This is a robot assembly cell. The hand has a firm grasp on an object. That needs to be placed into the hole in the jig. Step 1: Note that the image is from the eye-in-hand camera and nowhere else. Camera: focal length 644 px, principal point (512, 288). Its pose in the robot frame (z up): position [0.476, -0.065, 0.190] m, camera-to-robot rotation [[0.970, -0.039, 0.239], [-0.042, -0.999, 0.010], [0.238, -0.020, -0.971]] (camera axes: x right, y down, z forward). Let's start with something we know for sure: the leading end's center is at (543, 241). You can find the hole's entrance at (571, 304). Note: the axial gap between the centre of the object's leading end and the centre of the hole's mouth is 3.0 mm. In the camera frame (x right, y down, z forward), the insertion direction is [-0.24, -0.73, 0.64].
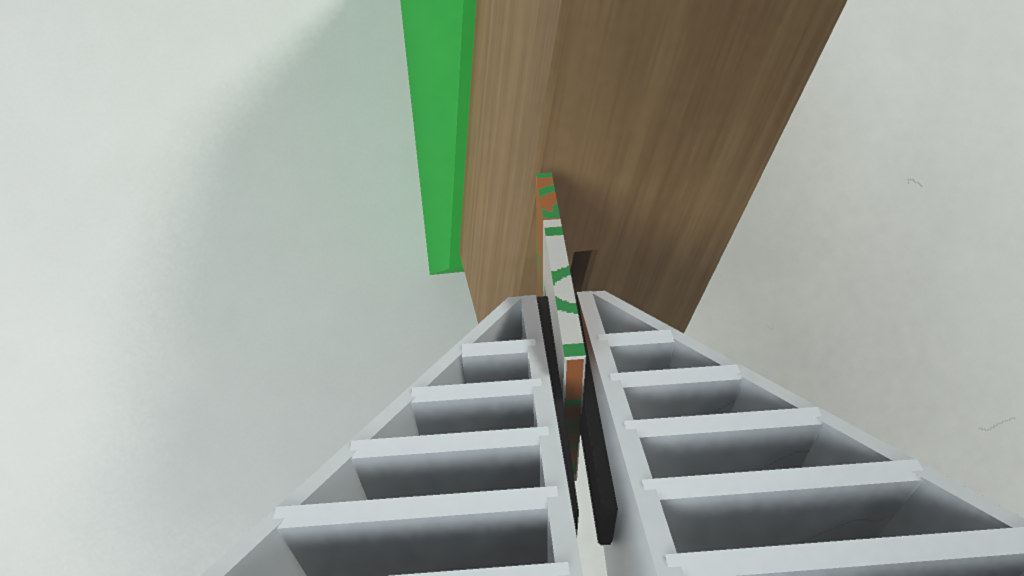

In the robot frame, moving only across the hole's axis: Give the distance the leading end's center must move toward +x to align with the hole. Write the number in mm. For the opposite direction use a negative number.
9.6
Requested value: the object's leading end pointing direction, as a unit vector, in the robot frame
[0.14, 0.70, -0.70]
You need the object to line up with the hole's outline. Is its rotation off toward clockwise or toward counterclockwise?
It's off toward counterclockwise.
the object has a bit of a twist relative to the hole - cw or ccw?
ccw
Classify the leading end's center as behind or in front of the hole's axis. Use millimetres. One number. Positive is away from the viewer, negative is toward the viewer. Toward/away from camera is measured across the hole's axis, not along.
-21.0
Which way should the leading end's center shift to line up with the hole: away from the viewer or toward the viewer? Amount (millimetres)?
21.0 mm away
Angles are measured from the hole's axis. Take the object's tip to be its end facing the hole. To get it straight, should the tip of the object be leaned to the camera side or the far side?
Lean it 8° to the camera side.
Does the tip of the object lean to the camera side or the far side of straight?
It leans to the far side, by 8°.
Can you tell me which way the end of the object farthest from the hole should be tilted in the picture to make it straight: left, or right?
Right
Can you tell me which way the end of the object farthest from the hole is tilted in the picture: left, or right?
Left
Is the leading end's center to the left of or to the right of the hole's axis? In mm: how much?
0.4 mm left
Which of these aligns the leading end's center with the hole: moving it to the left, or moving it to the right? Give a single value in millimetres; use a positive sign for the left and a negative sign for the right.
-0.4
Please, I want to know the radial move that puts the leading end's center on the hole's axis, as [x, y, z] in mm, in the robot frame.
[9.6, -12.0, -14.3]
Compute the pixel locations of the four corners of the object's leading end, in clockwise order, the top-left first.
(535, 172), (551, 171), (550, 298), (537, 299)
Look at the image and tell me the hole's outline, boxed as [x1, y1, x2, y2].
[551, 252, 593, 348]
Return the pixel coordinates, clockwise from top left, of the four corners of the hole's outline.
(575, 254), (593, 252), (566, 346), (551, 348)
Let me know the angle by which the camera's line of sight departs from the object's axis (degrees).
40
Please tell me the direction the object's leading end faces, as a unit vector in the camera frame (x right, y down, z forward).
[-0.06, -0.69, 0.72]
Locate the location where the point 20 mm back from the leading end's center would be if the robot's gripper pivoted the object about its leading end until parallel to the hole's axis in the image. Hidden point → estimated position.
(586, 350)
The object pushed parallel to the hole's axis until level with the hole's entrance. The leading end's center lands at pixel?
(538, 227)
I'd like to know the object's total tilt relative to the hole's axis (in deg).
11
